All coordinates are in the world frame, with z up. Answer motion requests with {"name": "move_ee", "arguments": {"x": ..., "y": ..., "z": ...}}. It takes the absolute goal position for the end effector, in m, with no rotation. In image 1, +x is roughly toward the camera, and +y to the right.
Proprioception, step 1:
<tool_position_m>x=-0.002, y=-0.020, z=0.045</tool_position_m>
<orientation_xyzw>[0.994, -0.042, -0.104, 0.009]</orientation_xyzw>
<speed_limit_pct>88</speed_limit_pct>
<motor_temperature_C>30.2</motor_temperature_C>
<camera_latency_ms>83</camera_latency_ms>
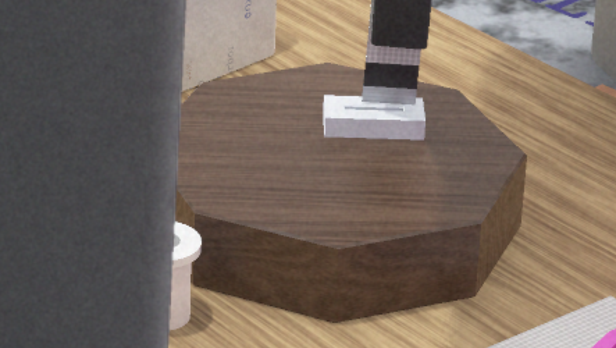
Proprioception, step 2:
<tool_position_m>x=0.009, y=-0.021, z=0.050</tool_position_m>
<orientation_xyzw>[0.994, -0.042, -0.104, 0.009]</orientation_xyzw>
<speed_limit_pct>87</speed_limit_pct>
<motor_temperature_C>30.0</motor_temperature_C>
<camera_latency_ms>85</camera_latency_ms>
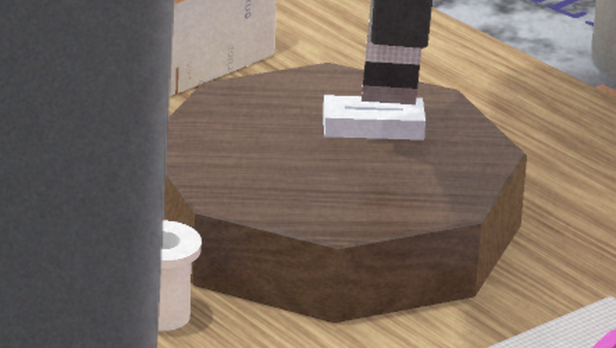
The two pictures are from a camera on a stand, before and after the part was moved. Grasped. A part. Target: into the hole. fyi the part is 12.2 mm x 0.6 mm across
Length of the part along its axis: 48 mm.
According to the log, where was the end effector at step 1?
x=-0.002, y=-0.020, z=0.045
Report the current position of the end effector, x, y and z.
x=0.009, y=-0.021, z=0.050
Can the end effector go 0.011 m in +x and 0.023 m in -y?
{"name": "move_ee", "arguments": {"x": 0.020, "y": -0.044, "z": 0.050}}
